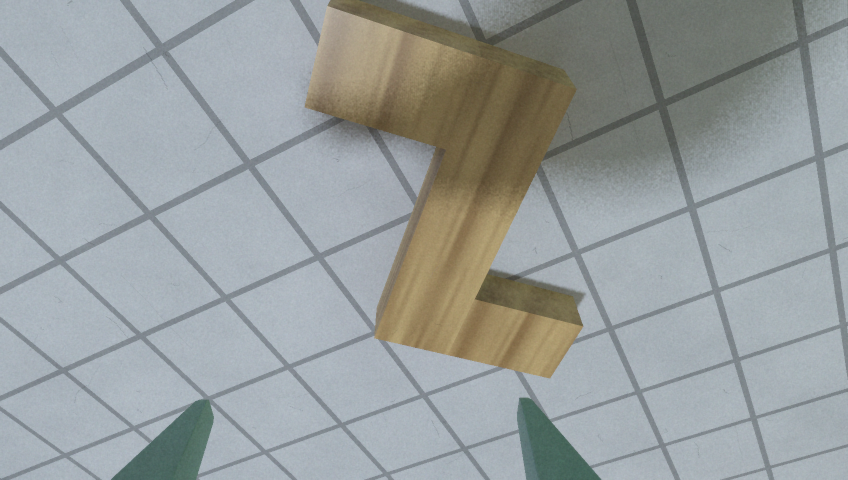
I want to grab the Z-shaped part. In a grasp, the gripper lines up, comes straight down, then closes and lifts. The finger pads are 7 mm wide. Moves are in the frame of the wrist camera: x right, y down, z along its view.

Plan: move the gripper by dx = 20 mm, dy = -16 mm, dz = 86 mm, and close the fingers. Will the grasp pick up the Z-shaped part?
No

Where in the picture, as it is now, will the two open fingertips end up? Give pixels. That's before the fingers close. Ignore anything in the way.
(358, 290) and (534, 290)

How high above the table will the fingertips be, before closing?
25 mm

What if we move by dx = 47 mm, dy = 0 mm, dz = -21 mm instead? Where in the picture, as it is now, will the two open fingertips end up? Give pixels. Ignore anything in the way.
(454, 445) and (825, 443)

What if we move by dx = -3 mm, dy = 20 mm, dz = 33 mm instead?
(247, 447) and (485, 446)
